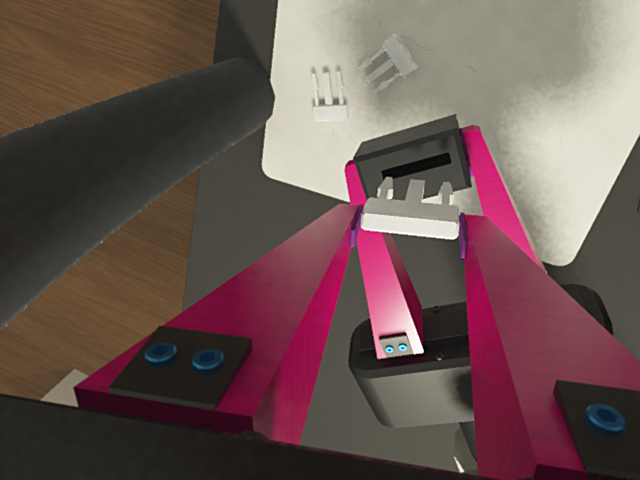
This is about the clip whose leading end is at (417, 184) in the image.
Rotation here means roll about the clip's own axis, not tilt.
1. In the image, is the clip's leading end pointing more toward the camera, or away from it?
Away
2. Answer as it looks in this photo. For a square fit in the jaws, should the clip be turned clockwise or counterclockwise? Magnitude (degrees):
0 degrees
